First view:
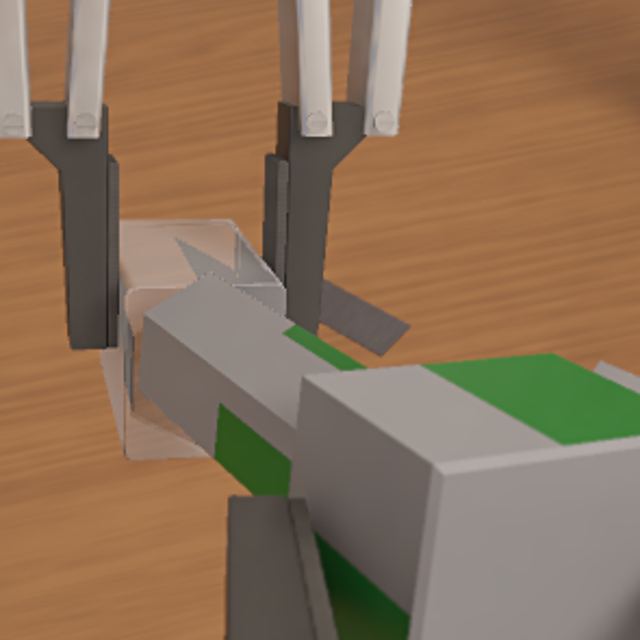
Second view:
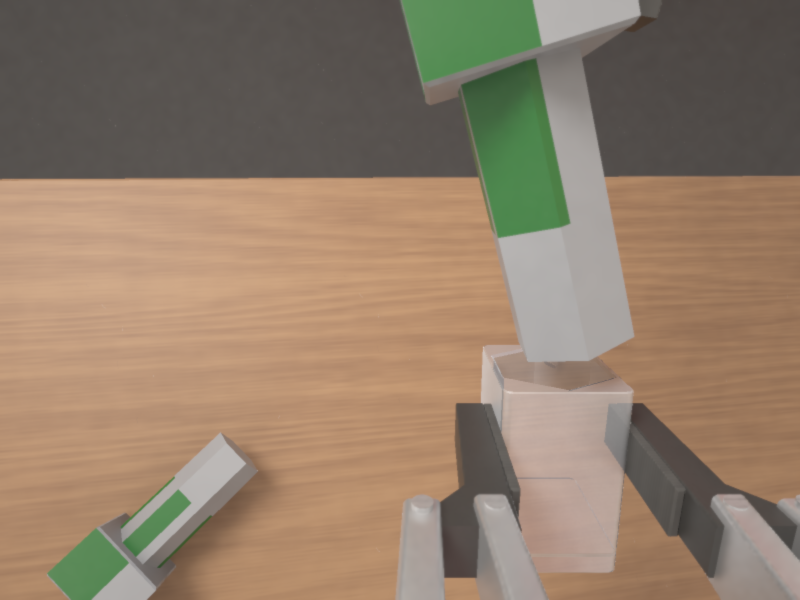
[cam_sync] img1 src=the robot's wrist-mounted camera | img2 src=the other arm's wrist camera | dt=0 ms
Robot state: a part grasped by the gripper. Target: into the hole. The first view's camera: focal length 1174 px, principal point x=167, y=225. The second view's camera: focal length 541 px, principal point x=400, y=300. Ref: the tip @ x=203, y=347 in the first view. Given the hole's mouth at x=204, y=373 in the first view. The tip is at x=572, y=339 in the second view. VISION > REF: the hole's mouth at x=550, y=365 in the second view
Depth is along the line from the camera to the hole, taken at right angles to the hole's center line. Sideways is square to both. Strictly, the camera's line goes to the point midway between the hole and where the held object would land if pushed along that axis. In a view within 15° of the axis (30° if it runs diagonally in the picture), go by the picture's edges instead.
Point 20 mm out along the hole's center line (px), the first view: x=222, y=411
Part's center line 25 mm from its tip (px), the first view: x=263, y=391
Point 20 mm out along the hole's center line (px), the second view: x=554, y=299
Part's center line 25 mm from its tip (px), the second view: x=553, y=251
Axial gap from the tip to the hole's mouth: 11.4 mm
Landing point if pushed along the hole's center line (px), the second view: x=569, y=378
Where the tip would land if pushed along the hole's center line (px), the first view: x=193, y=328
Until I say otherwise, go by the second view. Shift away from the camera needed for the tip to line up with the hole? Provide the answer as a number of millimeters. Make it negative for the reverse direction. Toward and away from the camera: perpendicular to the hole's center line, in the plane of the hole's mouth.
9.1
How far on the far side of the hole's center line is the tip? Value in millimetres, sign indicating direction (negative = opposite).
-9.1
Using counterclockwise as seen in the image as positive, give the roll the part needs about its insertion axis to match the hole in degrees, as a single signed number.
4
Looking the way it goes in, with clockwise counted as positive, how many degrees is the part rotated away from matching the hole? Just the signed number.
+4
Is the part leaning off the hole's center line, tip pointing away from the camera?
Yes
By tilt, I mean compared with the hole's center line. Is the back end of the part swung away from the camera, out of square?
No
